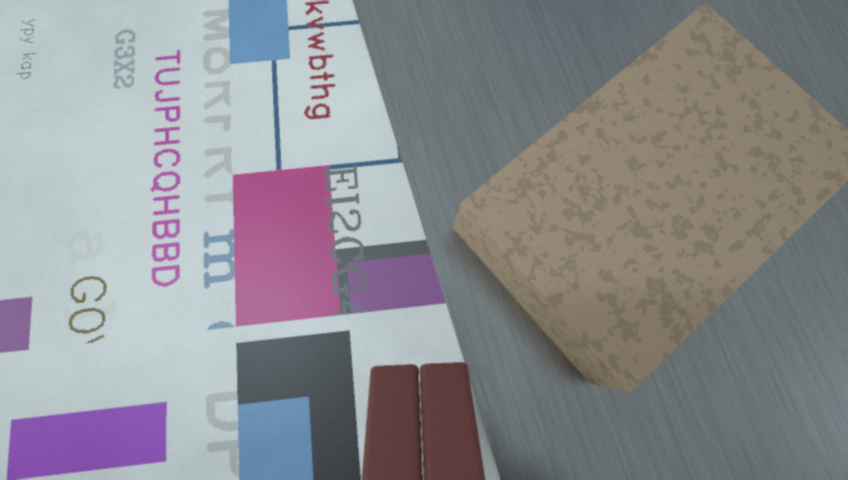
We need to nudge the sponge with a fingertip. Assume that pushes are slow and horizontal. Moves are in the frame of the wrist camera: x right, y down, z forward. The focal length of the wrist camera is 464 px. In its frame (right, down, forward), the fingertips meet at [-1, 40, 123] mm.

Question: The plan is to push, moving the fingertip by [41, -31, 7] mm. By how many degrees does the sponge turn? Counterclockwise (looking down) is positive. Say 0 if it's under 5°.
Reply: 0

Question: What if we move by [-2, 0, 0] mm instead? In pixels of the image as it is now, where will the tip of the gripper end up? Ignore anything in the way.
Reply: [414, 392]

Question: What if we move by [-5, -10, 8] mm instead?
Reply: [402, 348]

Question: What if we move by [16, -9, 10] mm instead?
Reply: [475, 348]

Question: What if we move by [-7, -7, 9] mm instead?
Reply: [394, 357]
